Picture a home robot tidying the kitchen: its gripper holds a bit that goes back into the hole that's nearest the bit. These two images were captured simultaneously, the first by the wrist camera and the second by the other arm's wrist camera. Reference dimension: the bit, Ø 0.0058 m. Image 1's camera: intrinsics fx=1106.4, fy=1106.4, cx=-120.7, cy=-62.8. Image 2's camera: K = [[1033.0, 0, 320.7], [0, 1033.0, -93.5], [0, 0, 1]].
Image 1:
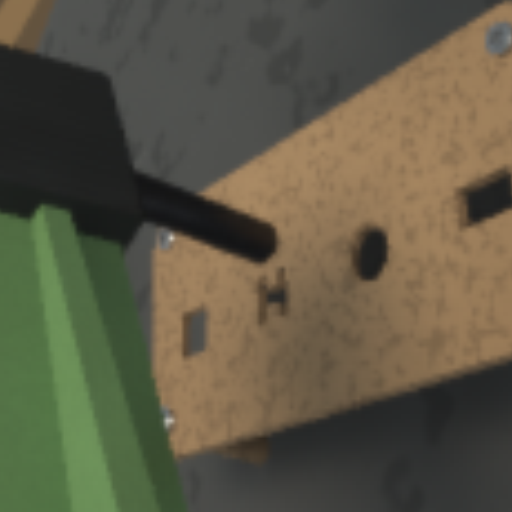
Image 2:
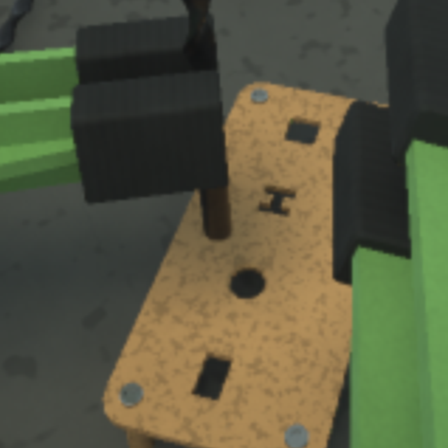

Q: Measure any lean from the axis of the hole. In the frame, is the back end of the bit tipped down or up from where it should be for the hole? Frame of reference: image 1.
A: up
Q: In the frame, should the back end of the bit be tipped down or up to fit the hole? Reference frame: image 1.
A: down
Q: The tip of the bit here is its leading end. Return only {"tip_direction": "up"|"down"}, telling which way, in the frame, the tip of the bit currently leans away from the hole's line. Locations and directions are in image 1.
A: {"tip_direction": "down"}
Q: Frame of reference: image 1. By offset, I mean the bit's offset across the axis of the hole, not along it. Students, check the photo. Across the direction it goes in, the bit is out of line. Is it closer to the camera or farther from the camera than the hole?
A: Closer
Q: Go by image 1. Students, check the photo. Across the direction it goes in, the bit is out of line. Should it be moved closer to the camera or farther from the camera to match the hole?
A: Farther
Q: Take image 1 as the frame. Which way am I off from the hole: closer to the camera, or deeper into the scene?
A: Closer to the camera.
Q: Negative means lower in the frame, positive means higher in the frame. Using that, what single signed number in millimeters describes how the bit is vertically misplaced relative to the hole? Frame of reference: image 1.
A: -3.1 mm
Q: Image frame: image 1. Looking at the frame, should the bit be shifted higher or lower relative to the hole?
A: Higher
